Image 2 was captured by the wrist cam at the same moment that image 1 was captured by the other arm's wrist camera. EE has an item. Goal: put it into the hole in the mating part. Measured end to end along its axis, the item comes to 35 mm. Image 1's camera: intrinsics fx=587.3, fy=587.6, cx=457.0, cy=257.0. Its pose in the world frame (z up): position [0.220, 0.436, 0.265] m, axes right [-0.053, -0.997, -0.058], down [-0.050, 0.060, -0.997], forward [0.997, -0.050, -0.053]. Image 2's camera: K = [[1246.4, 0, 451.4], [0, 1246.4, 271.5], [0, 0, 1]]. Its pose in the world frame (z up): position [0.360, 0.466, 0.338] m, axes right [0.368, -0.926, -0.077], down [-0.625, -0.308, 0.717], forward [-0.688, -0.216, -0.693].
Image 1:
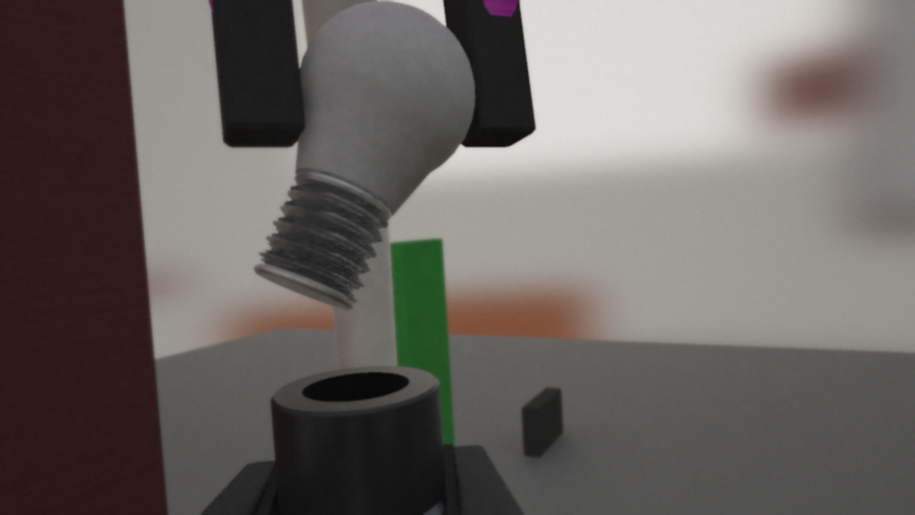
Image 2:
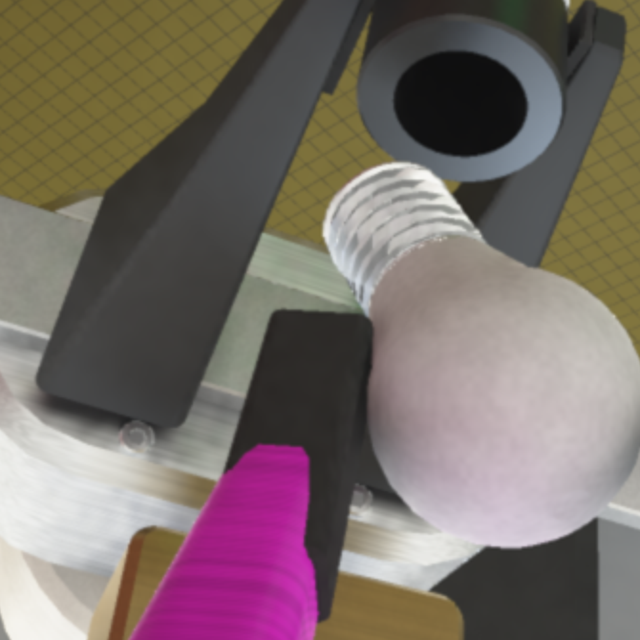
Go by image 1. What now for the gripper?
Tilt the item's tail end 26° left and 12° towards the camera, pivoting on its leading end. Move the item 5 mm right and 4 mm away from the camera. Then slide it straight in.
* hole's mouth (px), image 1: (356, 385)
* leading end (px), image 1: (303, 291)
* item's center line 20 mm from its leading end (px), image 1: (371, 133)
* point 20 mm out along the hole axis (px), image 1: (344, 217)
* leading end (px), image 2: (383, 214)
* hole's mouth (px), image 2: (460, 105)
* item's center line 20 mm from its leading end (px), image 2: (477, 360)
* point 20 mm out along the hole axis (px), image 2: (442, 258)
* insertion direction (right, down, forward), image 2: [0.08, -0.72, 0.69]
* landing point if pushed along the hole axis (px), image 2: (398, 126)
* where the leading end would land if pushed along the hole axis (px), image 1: (311, 400)
